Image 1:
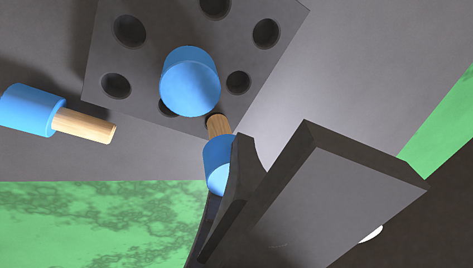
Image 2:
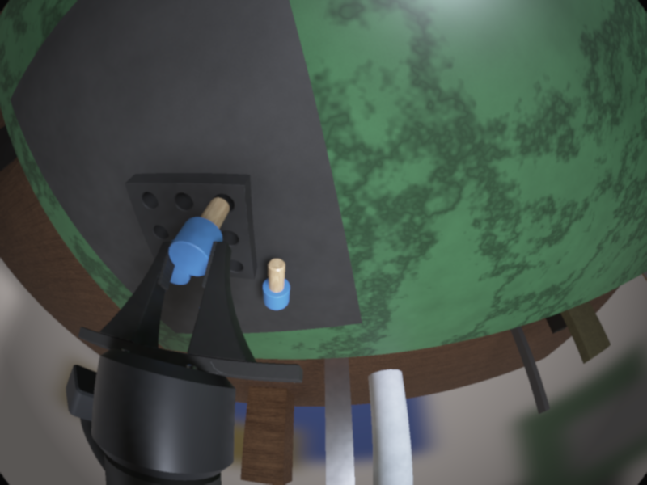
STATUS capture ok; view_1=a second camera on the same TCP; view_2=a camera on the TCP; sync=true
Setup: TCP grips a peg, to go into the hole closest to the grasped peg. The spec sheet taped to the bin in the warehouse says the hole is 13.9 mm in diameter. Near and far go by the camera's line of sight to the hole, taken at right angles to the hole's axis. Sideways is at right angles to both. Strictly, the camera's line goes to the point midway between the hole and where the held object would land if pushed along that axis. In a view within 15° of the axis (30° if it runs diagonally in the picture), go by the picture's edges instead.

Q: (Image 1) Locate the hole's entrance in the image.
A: (215, 122)
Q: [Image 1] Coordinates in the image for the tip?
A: (217, 122)
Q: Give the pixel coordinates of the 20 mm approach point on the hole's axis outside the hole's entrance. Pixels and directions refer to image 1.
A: (219, 142)
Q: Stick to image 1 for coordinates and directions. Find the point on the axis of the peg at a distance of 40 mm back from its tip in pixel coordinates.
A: (228, 166)
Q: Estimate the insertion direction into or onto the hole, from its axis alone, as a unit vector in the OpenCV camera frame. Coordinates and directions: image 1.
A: [-0.18, -0.60, 0.78]
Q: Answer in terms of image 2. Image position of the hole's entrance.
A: (223, 204)
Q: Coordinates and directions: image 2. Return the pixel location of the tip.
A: (220, 205)
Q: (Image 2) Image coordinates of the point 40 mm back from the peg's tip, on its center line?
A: (195, 248)
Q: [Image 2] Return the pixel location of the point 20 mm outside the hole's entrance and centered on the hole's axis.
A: (213, 223)
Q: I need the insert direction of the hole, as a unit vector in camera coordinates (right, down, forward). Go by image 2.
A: [-0.01, -0.67, 0.74]
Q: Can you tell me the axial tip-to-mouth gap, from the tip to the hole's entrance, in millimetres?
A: 2 mm
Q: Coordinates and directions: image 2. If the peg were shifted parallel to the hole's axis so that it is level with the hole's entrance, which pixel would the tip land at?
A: (221, 204)
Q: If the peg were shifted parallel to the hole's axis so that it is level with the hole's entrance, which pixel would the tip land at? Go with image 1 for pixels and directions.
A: (216, 120)
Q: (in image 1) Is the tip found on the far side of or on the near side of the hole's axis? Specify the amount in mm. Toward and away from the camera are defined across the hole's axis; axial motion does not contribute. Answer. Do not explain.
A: Near side, 1 mm
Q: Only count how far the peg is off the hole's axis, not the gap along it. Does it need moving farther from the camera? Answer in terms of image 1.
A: Yes.
